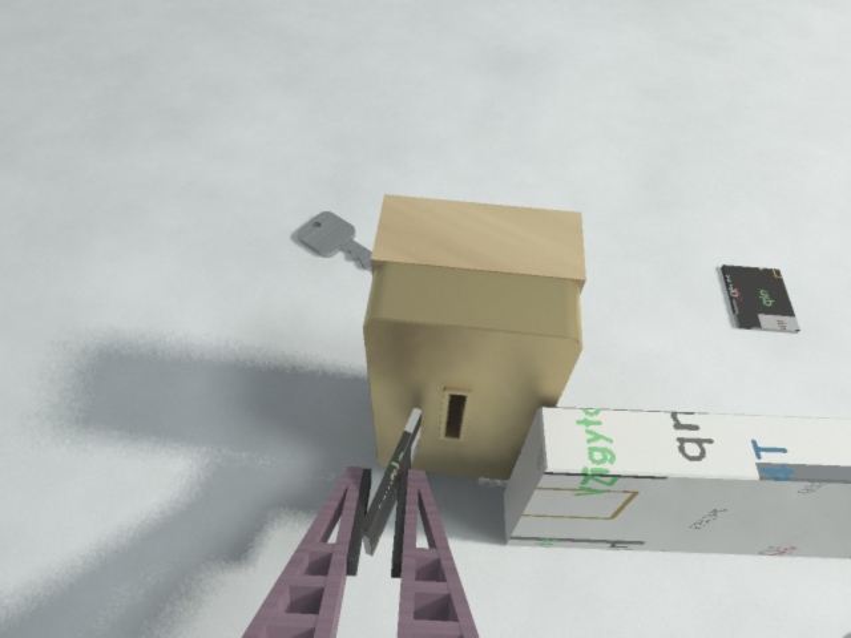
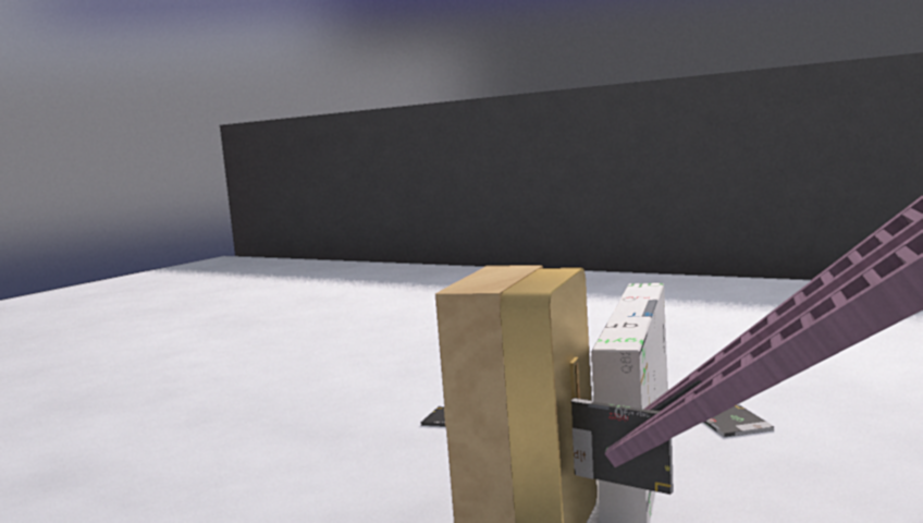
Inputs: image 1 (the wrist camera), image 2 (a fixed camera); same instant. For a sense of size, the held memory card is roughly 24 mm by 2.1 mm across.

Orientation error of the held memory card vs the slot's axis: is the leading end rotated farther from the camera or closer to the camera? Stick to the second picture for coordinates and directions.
farther
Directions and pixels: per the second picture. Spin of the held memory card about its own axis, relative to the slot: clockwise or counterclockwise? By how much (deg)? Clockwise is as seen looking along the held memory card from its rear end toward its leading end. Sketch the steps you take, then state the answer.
Across its leading end, its midline runs from (572, 399) to (575, 473)
Matched to the slot, that would run from (572, 399) to (576, 473)
So it's rolled about 1° clockwise
=> 1° clockwise
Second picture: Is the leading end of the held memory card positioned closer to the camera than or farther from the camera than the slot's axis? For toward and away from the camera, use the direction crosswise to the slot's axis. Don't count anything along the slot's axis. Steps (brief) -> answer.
The second picture: leading end at (574, 436), slot at (578, 403)
The first picture: leading end at (417, 428), slot at (454, 418)
Let g be the gap along the axis, d the offset away from the second picture's camera, and s the offset downward in the second picture
s ≈ 10.3 mm
In the second picture it looks -1.1 mm out along the axis: 0.97 g + 0.24 d = -1.1
In the first picture it looks -9.8 mm across the axis (right is positive): 0.93 d - 0.37 s = -9.8
Solving: g = 0.5 mm, d = -6.4 mm
=> closer
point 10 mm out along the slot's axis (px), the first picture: (451, 455)
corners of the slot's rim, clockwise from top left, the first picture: (450, 394), (465, 396), (458, 438), (445, 437)
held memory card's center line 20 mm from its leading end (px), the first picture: (386, 496)
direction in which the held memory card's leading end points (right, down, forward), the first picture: [0.37, -0.75, 0.54]
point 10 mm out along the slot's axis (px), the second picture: (609, 405)
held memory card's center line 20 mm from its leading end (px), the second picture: (633, 447)
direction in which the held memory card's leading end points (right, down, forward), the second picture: [-0.80, -0.04, 0.60]
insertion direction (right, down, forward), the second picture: [-0.93, 0.01, 0.37]
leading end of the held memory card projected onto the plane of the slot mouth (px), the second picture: (572, 436)
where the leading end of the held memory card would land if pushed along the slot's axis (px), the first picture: (417, 426)
